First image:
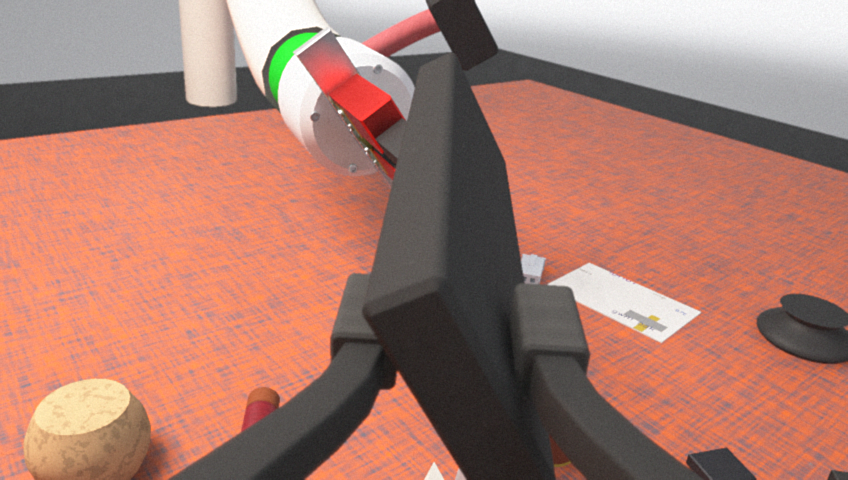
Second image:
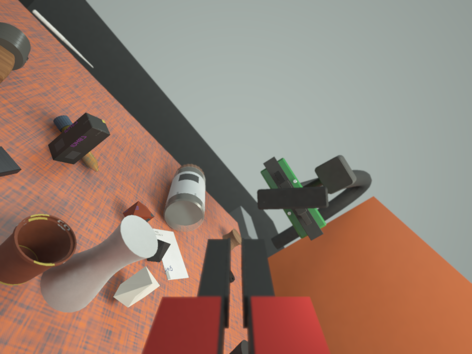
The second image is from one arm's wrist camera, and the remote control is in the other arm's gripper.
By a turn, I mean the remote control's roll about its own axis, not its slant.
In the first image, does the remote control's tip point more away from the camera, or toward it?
away

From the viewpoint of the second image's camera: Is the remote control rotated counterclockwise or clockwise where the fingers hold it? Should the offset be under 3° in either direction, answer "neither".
clockwise
